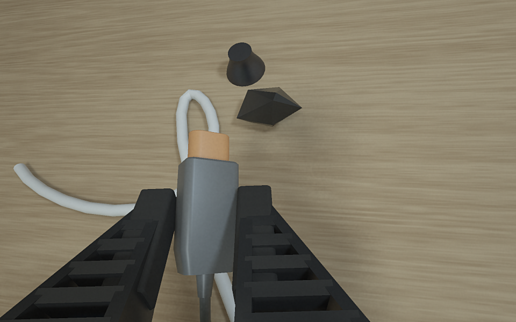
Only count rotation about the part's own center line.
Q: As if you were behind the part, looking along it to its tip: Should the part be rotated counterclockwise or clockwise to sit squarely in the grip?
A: Counterclockwise

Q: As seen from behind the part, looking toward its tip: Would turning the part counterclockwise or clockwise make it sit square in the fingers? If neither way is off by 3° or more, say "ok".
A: Counterclockwise

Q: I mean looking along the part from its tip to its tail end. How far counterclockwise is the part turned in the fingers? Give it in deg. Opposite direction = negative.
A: 30.0

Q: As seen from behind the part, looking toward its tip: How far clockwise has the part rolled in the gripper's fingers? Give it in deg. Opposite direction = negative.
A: 30.0

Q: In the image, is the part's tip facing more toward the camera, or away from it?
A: Away
